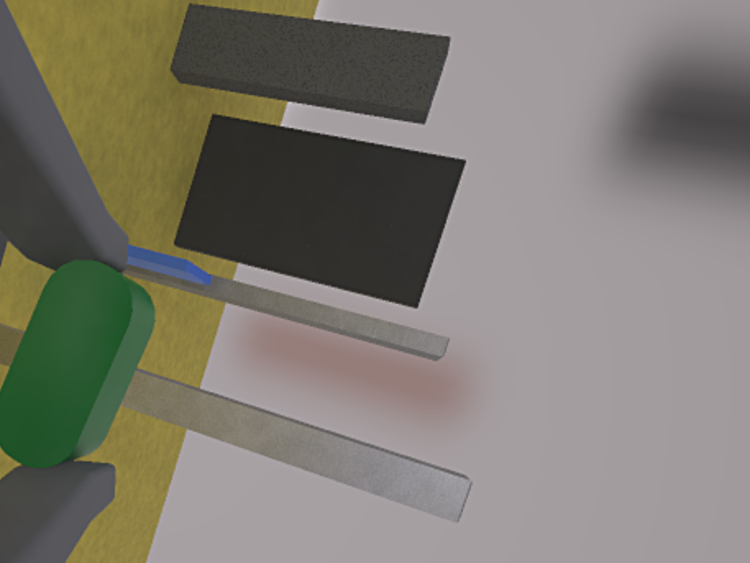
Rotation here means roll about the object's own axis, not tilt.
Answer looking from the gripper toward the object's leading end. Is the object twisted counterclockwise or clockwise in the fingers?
Clockwise
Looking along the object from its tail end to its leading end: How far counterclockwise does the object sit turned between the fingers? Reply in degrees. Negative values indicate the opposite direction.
-21.2
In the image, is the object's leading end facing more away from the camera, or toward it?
Away
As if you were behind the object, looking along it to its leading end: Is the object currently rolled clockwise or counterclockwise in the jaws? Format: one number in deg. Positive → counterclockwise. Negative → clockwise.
-21.2
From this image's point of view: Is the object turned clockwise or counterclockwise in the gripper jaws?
Clockwise
